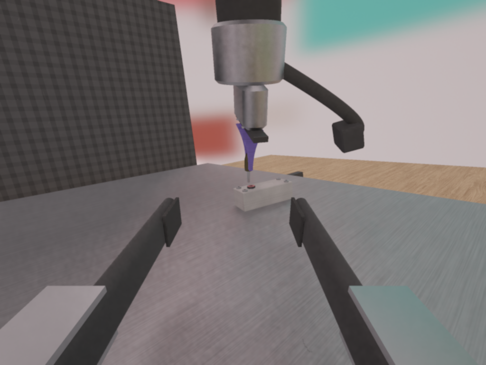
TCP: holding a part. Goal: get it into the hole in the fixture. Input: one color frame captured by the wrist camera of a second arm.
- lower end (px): (248, 182)
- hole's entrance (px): (251, 185)
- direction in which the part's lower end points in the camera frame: [0.02, 0.86, 0.50]
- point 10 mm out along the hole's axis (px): (250, 178)
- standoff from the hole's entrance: 3.6 mm
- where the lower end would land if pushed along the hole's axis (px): (248, 184)
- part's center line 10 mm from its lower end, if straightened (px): (247, 174)
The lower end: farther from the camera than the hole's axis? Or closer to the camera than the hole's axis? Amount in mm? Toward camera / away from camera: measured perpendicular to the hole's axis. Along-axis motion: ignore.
Hard to tell from this view: somewhere between 9.0 mm closer and 11.0 mm farther. A closer look or another angle would help.
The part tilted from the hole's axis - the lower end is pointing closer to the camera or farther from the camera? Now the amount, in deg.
Unclear from this view: probably between 28° closer and 34° farther. I'd look again from closer, or from another side.
